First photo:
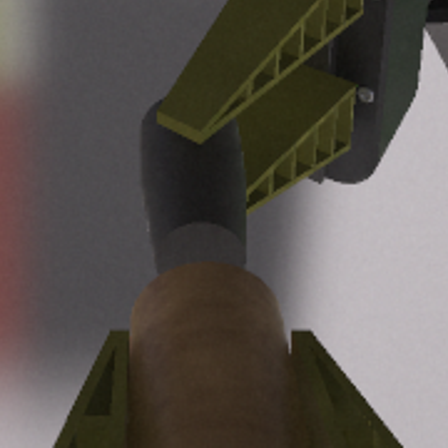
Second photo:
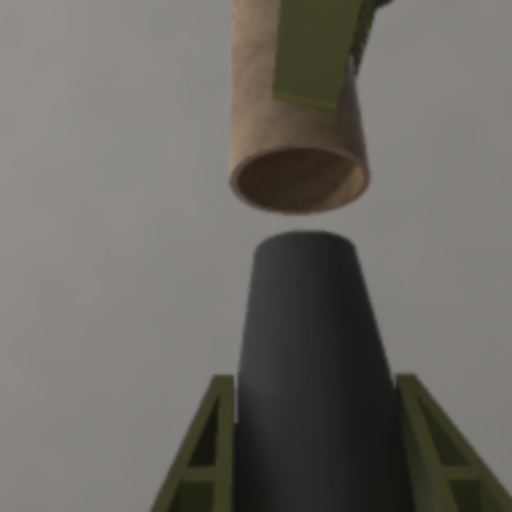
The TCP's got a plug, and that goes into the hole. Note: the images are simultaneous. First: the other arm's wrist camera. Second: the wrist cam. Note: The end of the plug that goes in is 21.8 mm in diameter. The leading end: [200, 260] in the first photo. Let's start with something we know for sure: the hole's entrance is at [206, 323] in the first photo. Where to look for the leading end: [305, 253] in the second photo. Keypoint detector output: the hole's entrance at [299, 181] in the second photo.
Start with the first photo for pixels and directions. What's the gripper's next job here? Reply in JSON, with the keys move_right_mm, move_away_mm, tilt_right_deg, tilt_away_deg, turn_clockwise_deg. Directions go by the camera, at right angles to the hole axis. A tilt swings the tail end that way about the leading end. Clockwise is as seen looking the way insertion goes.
{"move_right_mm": 0.0, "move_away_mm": 0.0, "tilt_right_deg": 0, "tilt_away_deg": 0, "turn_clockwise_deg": 0}
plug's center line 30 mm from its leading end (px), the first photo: [190, 144]
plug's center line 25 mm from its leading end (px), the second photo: [319, 456]
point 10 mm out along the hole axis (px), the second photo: [304, 242]
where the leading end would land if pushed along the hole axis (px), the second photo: [299, 181]
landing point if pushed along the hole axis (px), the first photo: [206, 323]
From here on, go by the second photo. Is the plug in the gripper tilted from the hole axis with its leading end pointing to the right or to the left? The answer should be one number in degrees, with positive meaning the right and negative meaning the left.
0
